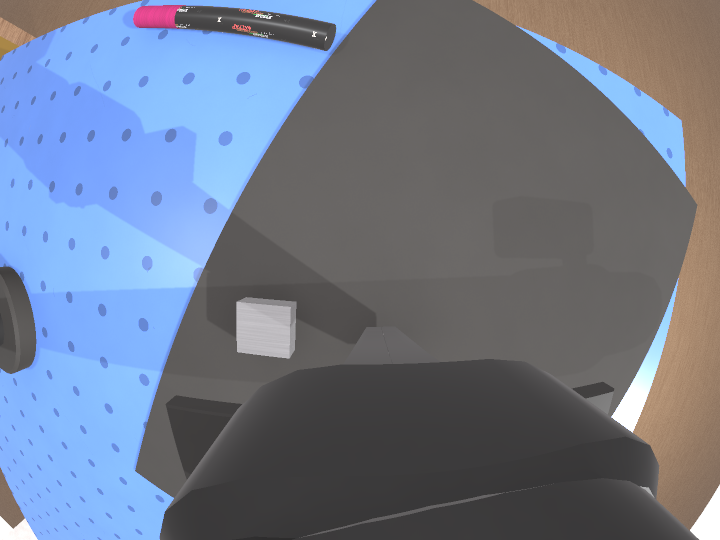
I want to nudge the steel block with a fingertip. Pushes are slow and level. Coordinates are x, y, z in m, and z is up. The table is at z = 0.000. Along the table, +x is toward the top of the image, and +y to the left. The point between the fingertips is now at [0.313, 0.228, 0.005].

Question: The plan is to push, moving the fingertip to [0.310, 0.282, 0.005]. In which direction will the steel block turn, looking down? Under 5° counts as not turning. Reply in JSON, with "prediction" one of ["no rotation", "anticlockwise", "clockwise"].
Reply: {"prediction": "clockwise"}
